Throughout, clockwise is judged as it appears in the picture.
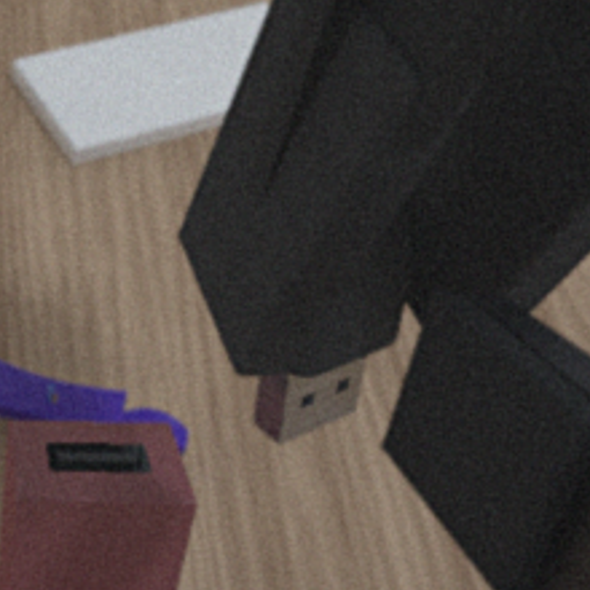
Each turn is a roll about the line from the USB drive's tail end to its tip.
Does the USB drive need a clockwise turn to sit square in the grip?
Yes
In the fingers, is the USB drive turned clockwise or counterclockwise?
Counterclockwise
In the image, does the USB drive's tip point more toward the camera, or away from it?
Away
